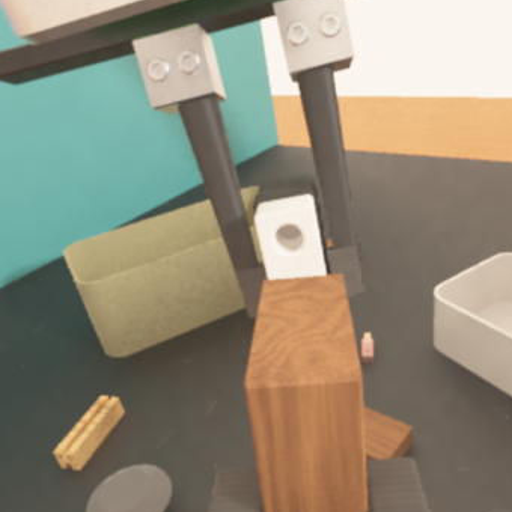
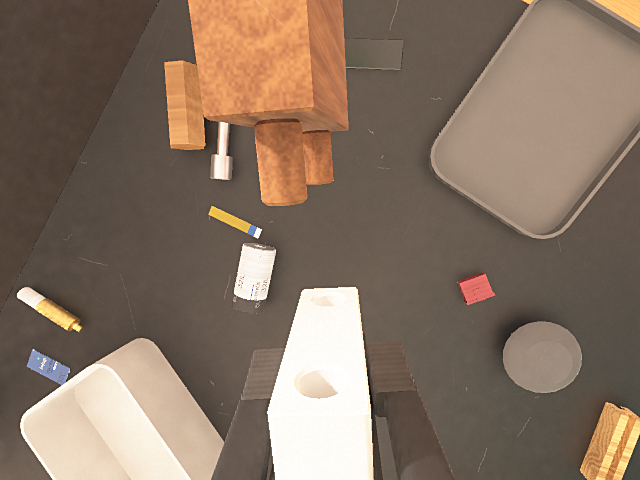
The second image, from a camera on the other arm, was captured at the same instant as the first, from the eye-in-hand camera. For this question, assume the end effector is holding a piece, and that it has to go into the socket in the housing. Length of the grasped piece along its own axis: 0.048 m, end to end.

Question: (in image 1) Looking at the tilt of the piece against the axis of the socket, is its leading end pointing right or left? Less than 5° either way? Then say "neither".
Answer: neither
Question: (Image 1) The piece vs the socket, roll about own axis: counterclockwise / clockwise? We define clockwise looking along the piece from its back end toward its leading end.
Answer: clockwise
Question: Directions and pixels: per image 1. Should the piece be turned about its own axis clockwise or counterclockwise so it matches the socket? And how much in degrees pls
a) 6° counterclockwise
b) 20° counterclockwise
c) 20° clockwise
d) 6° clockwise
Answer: a
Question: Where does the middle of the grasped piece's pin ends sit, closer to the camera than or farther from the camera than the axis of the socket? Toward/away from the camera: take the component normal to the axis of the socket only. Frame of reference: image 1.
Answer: farther
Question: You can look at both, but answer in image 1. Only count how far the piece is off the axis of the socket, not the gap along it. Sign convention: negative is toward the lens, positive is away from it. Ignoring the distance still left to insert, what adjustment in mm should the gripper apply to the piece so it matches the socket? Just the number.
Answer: -3.2
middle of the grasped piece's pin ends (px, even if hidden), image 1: (312, 360)
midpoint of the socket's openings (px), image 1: (300, 296)
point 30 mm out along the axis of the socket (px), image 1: (299, 350)
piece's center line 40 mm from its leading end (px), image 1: (316, 491)
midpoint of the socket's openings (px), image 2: (325, 330)
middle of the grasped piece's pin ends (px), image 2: (305, 191)
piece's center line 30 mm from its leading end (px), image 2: (293, 27)
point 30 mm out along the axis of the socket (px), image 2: (315, 188)
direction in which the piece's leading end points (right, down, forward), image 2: [0.07, 0.97, 0.22]
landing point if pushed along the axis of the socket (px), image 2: (316, 322)
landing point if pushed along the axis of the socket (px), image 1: (310, 306)
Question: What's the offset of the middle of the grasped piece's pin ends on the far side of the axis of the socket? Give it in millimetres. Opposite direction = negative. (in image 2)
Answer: +3.8
